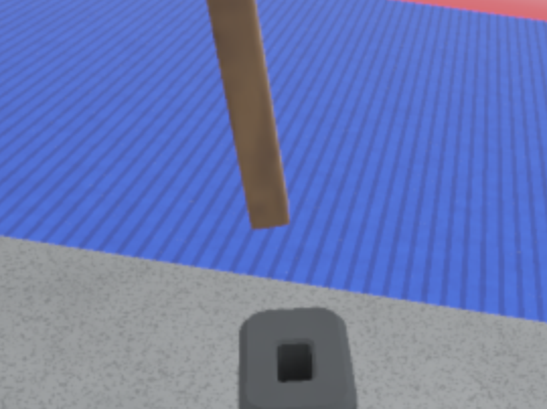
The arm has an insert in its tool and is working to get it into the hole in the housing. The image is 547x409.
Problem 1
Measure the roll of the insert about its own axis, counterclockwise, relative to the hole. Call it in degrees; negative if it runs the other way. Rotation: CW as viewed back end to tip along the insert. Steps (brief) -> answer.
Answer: Across its tip, its midline runs from x=251, y=216 to x=289, y=210
Matched to the hole, that would run from x=251, y=216 to x=289, y=210
So it's rolled about 0°
=> 0
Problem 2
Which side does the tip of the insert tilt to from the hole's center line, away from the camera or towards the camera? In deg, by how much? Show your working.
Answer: Tip at x=270, y=213
20 mm back along its center line: x=241, y=54
If it were straight, that would be at x=256, y=55
The difference has a component of 3.0 px away from the camera
At about 2.42 px/mm, that's 3.0 / 2.42 = 1.2 mm
Its back end leans asin(1.2 / 20) = 3° that way, so its tip points towards the camera
=> towards, 3 degrees
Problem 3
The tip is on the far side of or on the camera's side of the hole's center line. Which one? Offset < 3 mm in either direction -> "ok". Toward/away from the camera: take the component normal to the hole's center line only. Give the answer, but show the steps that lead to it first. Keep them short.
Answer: Tip at x=270, y=213, hole at x=294, y=359
Gap along the axis ≈ 21.4 mm
Pushed straight in, it lands at x=280, y=342
Its miss has a component of 17.7 px away from the camera
Scale that way ≈ 3.64 px/mm
Offset = 17.7 / 3.64 = 4.9 mm
=> far side
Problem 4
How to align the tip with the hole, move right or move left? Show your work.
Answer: Tip at x=270, y=213, hole at x=294, y=359
Gap along the axis ≈ 21.4 mm
Pushed straight in, it lands at x=280, y=342
Its miss has a component of 12.1 px left
Scale that way ≈ 6.35 px/mm
Offset = 12.1 / 6.35 = 1.9 mm
=> right
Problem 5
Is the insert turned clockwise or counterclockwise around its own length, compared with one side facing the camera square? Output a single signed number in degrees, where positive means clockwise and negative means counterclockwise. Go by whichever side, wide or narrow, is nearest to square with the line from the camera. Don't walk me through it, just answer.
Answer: 3
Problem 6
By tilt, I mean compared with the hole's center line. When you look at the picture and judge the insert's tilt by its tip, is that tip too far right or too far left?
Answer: The tip is too far right.
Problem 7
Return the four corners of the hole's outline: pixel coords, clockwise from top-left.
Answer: x=275, y=341, x=310, y=339, x=314, y=378, x=276, y=380
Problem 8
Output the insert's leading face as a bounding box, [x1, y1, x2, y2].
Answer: [250, 197, 290, 230]
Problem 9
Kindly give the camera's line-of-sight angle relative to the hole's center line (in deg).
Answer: 55 degrees
